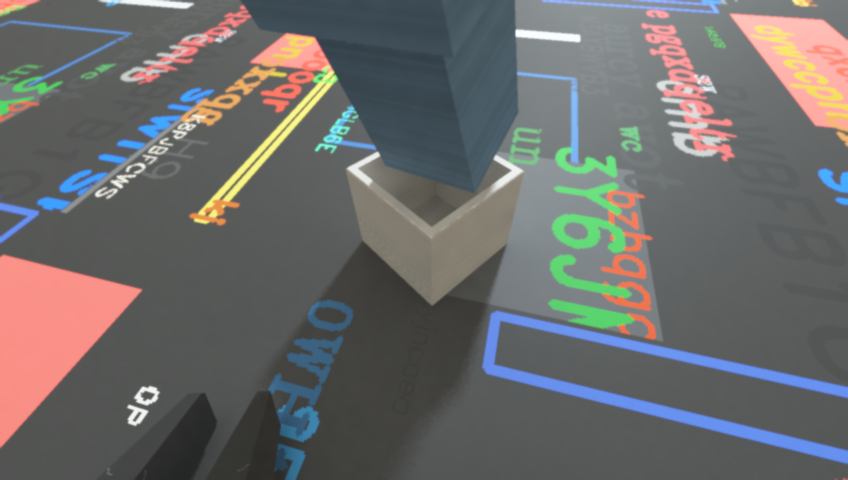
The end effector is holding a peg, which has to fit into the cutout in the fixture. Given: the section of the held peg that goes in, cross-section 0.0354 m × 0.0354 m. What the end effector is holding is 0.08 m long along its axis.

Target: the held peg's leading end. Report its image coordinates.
[451, 139]

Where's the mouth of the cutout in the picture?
[434, 169]

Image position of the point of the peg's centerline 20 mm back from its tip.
[439, 95]

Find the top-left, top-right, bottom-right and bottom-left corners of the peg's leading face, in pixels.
[431, 95], [518, 112], [475, 193], [385, 166]

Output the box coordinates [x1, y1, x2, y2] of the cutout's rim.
[357, 125, 512, 227]

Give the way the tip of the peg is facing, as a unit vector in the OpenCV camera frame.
[0.24, 0.45, 0.86]

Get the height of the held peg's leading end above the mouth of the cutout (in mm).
7.0

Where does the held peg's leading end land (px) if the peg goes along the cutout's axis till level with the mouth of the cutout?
[450, 155]

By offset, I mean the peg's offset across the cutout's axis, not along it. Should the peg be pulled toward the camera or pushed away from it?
pulled

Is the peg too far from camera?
Yes

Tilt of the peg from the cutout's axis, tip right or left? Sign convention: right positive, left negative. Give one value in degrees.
12.5

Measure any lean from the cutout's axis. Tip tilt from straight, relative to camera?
13.6° away from the camera.

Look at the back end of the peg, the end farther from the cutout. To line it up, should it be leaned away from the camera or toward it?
Away

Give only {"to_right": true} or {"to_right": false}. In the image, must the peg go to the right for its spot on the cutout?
{"to_right": false}

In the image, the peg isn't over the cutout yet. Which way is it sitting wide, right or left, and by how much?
Right, 5.8 mm

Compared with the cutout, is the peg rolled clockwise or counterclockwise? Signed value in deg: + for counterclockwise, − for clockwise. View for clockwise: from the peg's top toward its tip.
17.0

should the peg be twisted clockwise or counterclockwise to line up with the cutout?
clockwise
